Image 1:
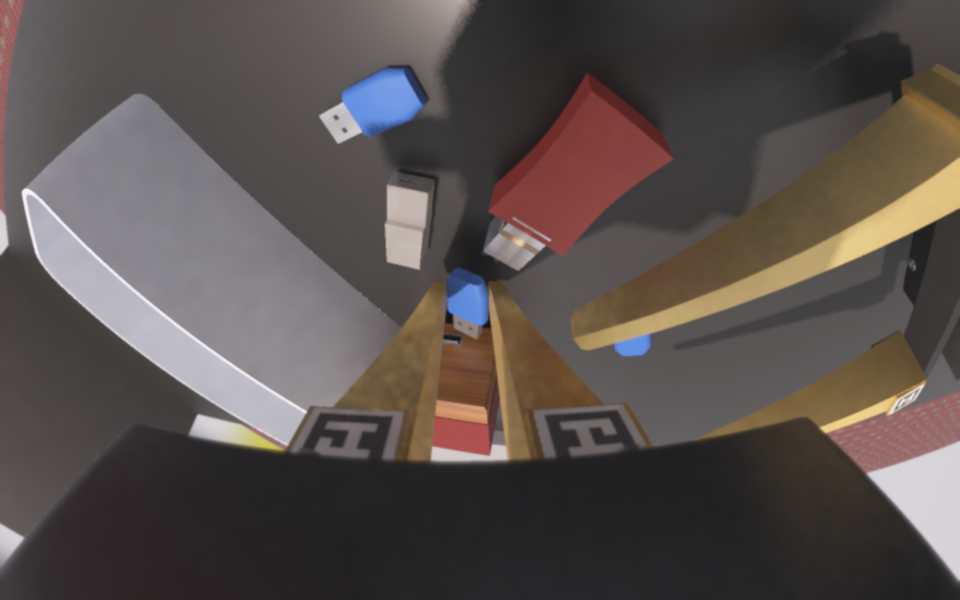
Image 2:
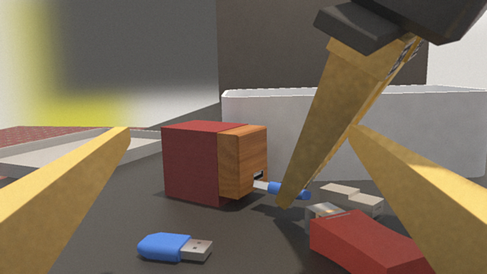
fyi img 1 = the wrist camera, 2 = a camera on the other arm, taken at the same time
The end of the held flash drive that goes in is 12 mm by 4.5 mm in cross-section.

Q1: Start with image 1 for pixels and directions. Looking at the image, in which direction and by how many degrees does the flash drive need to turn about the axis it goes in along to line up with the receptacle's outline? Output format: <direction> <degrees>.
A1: counterclockwise 20
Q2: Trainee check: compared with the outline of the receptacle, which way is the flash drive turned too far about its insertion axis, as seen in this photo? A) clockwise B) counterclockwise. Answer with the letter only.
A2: A
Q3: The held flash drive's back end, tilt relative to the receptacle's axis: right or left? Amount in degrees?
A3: Right, 3 degrees
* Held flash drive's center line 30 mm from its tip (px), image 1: (467, 284)
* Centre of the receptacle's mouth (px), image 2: (258, 175)
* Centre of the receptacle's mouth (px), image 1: (447, 338)
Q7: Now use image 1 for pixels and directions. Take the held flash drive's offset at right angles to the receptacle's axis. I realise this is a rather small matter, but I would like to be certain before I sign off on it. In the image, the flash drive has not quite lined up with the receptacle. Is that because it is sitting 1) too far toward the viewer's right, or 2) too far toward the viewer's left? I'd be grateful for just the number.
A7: 1
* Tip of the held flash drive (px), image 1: (467, 330)
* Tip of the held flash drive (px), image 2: (258, 184)
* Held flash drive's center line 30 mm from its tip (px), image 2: (300, 194)
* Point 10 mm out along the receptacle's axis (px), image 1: (445, 326)
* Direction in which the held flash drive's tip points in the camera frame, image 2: [-0.81, -0.12, 0.58]
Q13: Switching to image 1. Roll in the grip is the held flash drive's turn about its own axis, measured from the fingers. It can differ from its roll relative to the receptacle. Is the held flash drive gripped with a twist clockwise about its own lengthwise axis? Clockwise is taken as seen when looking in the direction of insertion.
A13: Yes
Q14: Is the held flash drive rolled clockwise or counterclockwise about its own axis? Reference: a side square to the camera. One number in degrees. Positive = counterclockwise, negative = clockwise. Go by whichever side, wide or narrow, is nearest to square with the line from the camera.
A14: -32
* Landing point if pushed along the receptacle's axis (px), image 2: (251, 182)
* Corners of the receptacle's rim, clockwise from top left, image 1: (435, 332), (461, 336), (459, 344), (433, 341)
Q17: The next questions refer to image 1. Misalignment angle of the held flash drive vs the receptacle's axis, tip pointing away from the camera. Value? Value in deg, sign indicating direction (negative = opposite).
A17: -1
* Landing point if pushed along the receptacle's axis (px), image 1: (468, 337)
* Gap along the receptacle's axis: 5.4 mm
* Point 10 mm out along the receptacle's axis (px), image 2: (271, 177)
